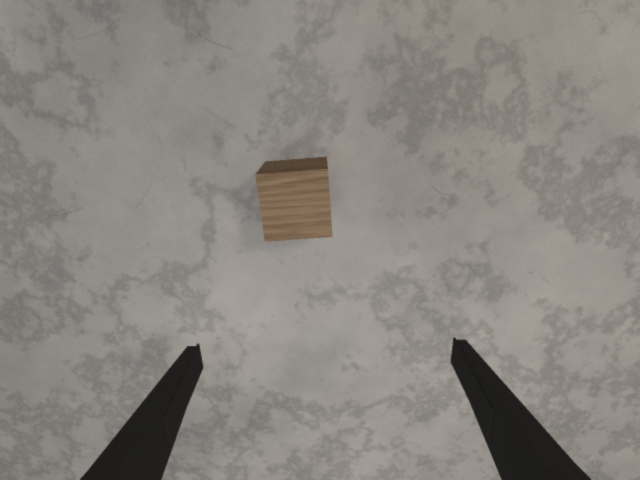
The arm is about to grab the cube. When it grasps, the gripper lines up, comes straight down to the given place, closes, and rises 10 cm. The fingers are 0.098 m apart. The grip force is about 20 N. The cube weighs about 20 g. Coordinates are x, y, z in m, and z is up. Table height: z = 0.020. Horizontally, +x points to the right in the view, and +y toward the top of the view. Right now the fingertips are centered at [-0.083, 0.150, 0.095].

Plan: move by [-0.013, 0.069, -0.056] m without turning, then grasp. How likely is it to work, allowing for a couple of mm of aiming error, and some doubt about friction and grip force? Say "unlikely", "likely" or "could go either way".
could go either way

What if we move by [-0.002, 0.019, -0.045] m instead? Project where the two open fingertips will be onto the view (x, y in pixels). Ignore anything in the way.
[219, 262] and [422, 257]

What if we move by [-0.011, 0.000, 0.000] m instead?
[174, 354] and [423, 349]

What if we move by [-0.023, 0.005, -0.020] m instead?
[160, 315] and [384, 309]

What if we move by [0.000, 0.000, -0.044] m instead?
[226, 298] and [423, 293]
